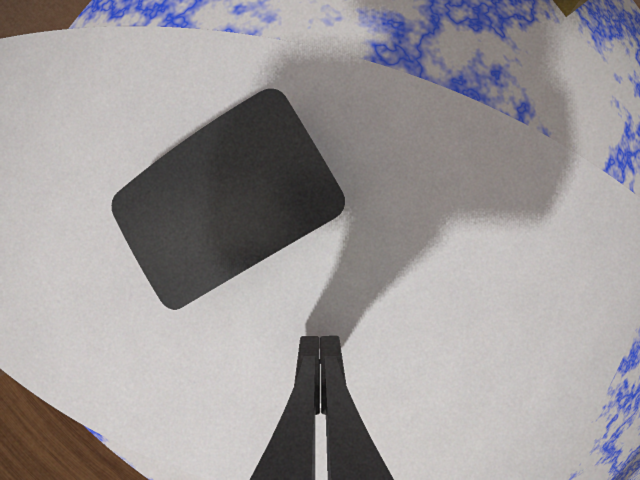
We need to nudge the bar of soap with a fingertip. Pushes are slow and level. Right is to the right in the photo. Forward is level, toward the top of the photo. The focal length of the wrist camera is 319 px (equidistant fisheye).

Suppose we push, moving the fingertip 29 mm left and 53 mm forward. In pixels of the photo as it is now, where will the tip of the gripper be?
(249, 233)

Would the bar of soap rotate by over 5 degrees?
No
